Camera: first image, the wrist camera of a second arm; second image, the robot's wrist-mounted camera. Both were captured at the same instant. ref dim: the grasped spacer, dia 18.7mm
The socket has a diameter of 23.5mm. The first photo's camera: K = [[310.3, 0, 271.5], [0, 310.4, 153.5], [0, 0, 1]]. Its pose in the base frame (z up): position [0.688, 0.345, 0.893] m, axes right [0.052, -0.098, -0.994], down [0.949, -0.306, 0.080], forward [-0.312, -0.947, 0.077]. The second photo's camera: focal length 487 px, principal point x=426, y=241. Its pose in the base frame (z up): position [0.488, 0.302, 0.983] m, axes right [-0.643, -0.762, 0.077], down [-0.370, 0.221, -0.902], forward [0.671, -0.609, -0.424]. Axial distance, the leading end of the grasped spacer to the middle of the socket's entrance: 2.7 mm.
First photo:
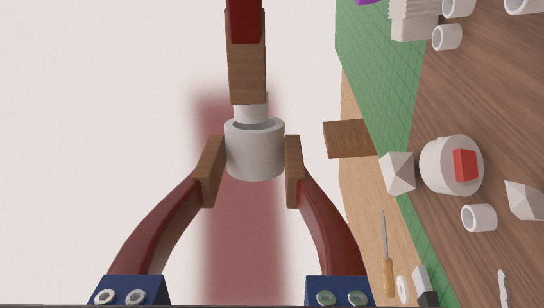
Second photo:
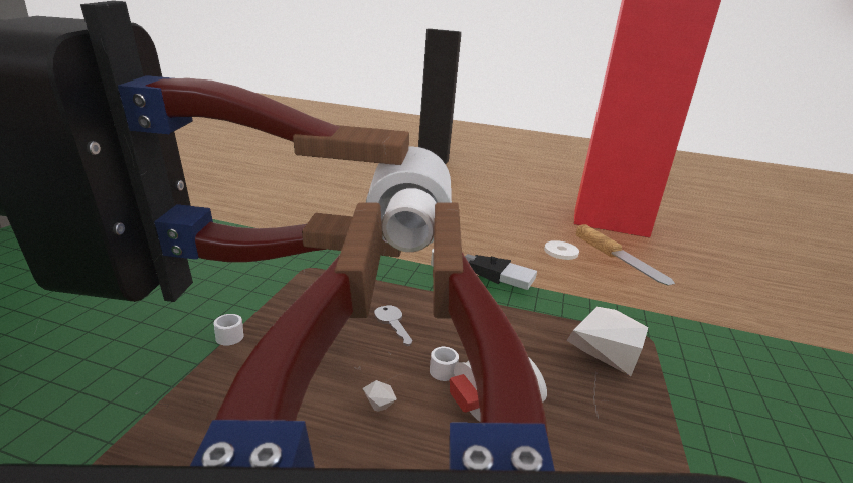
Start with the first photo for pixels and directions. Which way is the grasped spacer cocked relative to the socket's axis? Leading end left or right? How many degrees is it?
0 deg

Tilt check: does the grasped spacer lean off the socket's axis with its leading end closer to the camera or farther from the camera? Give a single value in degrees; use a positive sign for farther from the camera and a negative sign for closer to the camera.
5

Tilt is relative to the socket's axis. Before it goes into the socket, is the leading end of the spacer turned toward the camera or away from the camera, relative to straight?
away

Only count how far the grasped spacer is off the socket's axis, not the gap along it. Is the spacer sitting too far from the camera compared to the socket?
Yes

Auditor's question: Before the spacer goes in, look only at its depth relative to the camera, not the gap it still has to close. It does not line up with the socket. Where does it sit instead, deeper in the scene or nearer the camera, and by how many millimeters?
Deeper in the scene, 2 mm
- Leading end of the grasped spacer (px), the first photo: x=251, y=117
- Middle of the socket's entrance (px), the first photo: x=254, y=123
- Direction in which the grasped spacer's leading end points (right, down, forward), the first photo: [0.01, 0.88, 0.48]
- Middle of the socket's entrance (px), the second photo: x=408, y=211
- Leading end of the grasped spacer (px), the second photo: x=413, y=211
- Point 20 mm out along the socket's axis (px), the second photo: x=404, y=238
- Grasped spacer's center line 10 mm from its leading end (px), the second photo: x=409, y=224
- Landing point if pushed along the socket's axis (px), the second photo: x=413, y=208
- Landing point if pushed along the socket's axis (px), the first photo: x=251, y=122

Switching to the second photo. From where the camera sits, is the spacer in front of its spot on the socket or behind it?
in front

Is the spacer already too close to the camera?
Yes
